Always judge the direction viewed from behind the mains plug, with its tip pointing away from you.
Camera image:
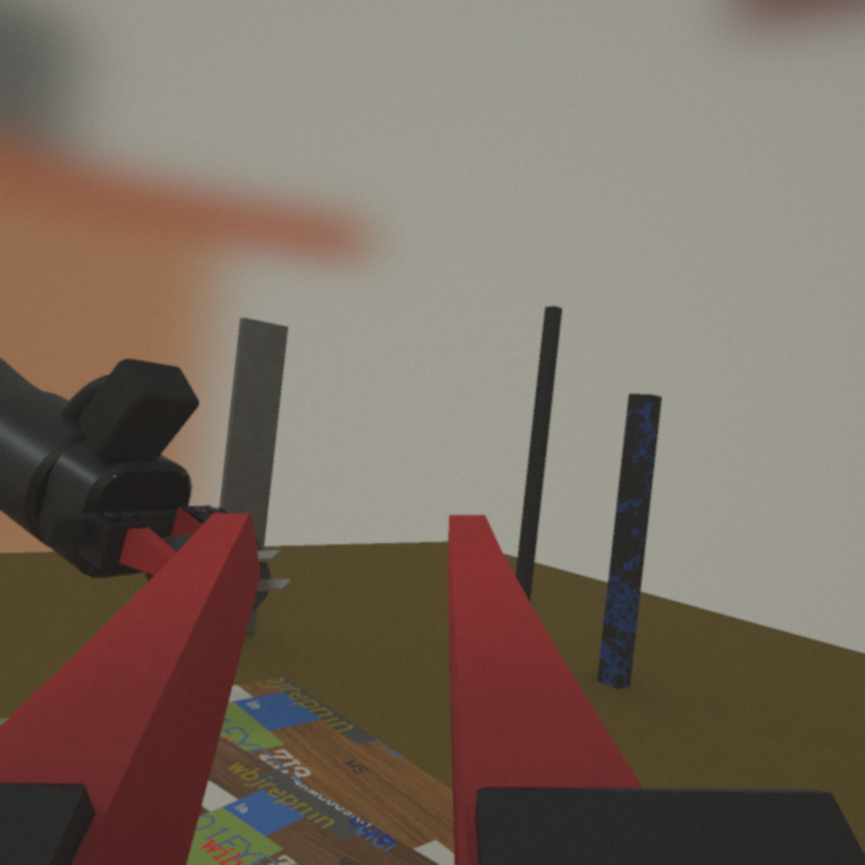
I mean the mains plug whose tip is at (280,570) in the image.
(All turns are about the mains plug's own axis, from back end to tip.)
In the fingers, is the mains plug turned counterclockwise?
no
